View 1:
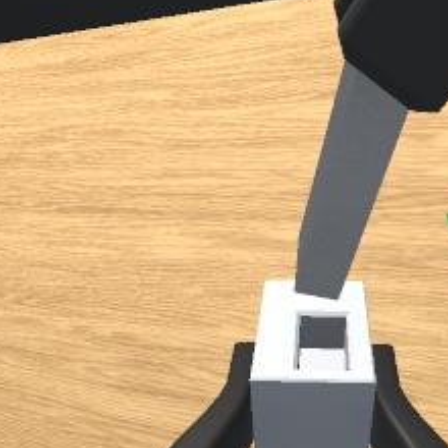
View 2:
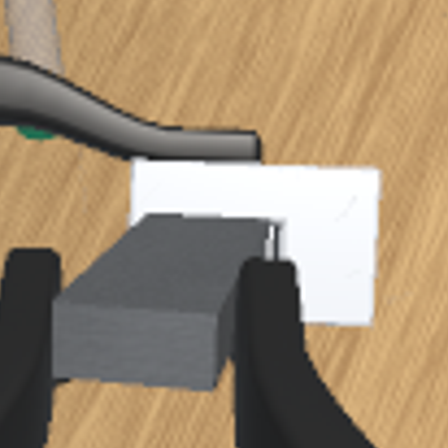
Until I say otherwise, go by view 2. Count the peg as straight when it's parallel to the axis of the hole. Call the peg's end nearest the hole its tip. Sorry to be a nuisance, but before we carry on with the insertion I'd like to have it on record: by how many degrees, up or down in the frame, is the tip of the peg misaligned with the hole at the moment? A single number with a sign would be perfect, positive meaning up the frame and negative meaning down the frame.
+12°
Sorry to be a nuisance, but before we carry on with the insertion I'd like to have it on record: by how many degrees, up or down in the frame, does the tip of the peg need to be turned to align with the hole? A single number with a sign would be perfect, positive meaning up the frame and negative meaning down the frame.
-12°
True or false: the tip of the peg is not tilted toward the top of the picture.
False
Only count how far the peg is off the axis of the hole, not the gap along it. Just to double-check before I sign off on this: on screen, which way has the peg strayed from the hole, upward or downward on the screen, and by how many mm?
Upward, 2.0 mm
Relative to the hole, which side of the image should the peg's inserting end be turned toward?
Left
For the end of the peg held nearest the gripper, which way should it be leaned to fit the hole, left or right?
right
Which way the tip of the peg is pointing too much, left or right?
It points too much to the right.
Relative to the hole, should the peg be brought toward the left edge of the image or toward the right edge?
It should be brought toward the right edge.
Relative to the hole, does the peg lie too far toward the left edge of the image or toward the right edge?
It lies too far toward the left edge.
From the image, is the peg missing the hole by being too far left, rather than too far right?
Yes
